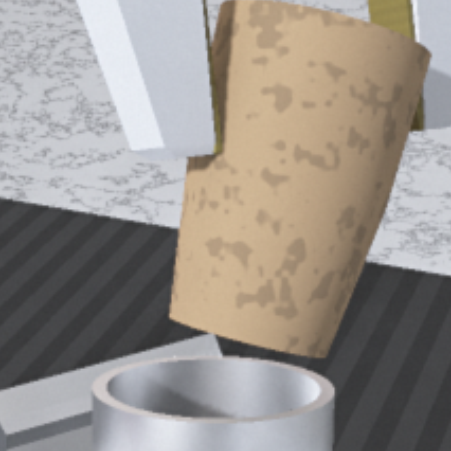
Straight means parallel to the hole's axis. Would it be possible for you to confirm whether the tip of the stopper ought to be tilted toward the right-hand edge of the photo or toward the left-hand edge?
It ought to be tilted toward the right-hand edge.
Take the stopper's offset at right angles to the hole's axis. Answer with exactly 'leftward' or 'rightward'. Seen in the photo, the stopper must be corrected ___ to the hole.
leftward
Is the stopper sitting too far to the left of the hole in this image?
No
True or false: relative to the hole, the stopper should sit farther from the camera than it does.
False
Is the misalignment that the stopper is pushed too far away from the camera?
Yes
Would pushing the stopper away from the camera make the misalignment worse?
Yes
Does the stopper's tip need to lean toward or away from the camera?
It needs to lean away from the camera.
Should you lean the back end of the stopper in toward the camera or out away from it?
toward
